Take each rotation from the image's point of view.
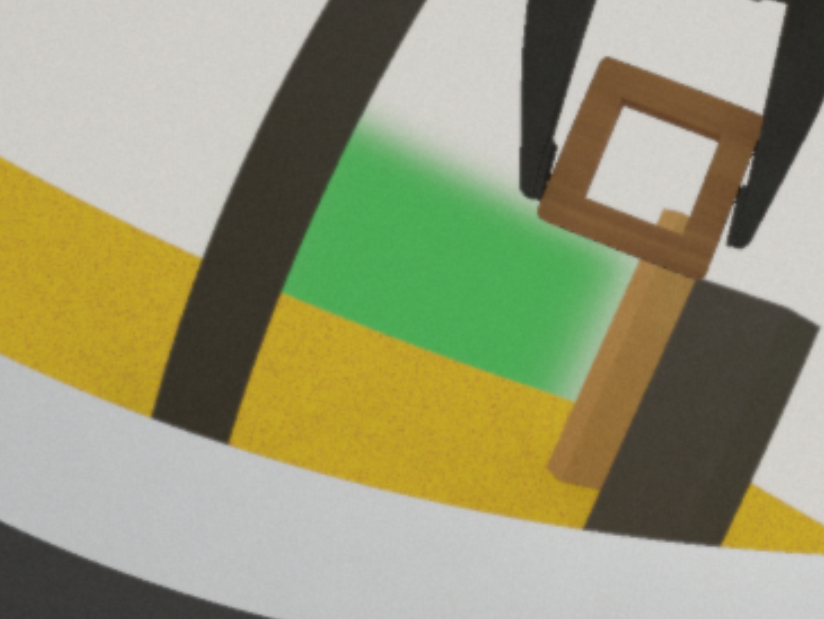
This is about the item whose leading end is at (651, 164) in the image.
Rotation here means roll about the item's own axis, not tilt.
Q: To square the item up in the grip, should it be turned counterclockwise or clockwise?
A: Counterclockwise
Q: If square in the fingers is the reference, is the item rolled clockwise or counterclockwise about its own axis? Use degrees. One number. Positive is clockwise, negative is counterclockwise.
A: +8
